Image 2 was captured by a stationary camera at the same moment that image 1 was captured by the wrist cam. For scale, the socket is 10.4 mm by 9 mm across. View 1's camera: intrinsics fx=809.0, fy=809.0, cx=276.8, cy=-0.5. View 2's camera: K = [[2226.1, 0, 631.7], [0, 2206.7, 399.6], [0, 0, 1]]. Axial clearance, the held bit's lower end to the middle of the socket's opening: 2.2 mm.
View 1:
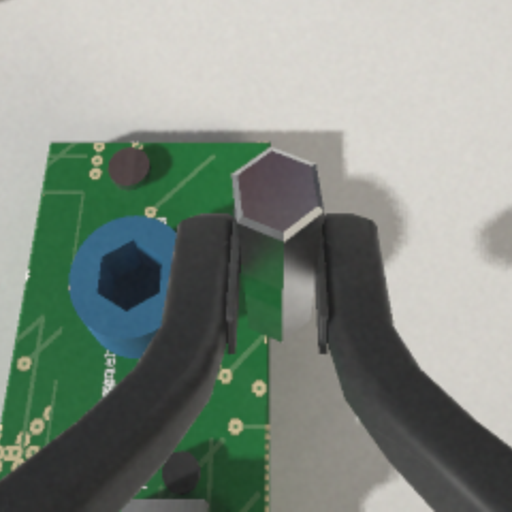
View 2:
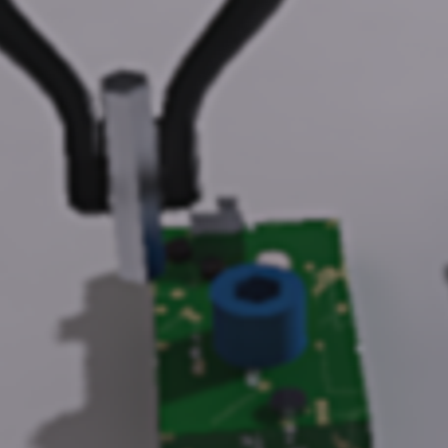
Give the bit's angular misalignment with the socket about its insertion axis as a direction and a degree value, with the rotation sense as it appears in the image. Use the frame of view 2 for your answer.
anticlockwise 8 deg
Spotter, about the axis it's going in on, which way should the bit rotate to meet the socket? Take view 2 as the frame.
Clockwise
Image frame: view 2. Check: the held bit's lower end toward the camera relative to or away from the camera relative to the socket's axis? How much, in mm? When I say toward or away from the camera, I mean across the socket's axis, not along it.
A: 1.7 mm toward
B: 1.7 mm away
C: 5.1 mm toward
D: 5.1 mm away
D
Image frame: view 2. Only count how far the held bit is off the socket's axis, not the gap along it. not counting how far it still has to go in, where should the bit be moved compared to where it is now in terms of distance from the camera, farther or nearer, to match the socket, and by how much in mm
nearer, 5.1 mm
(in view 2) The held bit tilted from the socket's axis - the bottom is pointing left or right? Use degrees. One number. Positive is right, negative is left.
0
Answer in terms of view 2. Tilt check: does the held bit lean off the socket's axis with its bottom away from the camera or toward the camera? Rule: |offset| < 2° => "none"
none
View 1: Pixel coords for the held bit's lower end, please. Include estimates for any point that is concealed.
(277, 307)
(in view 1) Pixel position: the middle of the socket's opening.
(130, 274)
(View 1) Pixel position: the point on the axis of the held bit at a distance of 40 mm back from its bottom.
(277, 199)
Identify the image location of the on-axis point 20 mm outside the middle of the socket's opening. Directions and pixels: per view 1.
(106, 226)
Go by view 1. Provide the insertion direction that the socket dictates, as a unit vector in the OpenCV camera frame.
[0.00, 0.58, 0.82]
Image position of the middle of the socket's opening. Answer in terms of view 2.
(257, 289)
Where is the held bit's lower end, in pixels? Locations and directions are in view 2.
(142, 271)
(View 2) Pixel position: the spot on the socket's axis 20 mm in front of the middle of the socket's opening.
(252, 202)
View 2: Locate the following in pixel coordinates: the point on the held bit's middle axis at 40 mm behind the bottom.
(125, 90)
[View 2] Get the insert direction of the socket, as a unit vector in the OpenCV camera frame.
[-0.06, 0.79, 0.62]
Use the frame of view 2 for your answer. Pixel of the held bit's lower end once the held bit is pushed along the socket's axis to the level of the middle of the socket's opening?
(142, 280)
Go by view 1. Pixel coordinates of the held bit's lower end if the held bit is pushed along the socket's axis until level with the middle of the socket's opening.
(277, 311)
